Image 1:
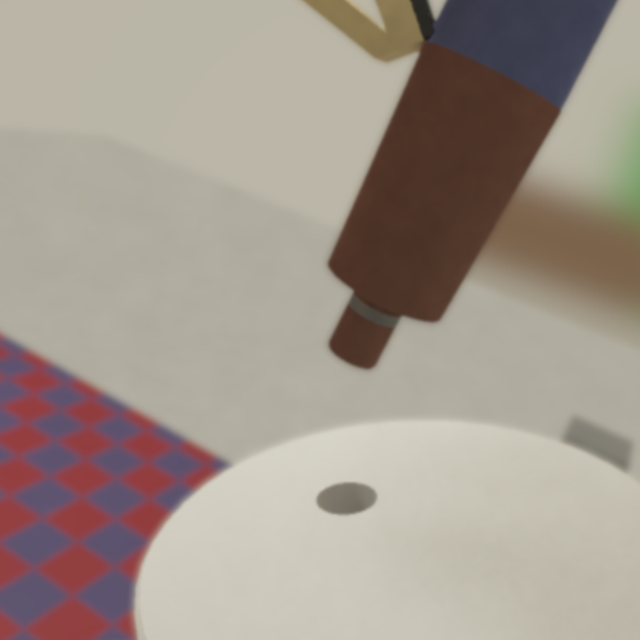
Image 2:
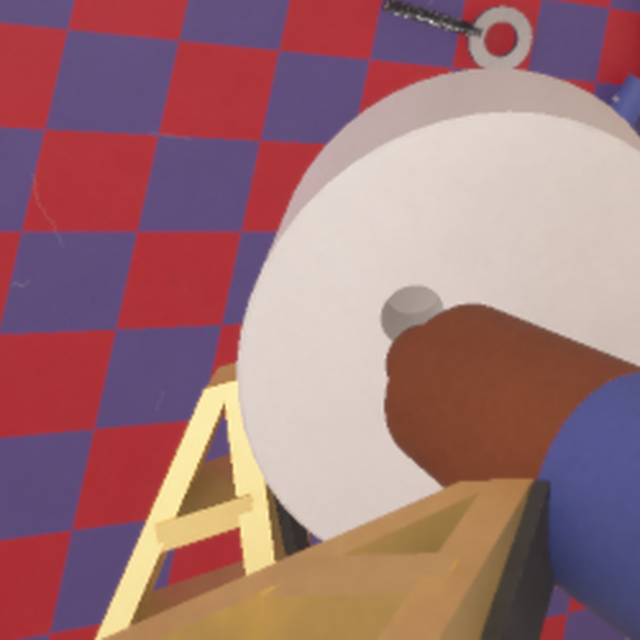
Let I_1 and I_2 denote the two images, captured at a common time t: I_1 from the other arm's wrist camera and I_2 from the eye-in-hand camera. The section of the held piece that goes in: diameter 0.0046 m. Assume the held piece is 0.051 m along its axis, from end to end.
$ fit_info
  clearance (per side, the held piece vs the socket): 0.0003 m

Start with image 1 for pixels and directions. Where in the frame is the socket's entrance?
[346, 497]
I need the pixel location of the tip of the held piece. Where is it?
[351, 355]
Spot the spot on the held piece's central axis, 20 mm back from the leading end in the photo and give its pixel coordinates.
[460, 140]
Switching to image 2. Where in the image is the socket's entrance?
[412, 315]
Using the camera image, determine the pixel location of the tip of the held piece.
[413, 355]
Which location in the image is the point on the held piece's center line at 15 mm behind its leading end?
[522, 421]
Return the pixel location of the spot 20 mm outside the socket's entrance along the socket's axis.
[407, 440]
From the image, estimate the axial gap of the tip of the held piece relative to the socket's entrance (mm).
12.0 mm
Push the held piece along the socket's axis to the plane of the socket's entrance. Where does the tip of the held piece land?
[415, 291]
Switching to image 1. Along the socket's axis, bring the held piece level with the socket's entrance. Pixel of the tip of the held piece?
[356, 485]
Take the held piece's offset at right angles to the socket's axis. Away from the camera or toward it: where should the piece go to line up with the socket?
Toward it
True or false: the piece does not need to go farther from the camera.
True
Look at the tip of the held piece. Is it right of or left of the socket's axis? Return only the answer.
right
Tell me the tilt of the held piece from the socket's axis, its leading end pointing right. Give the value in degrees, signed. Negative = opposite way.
-27
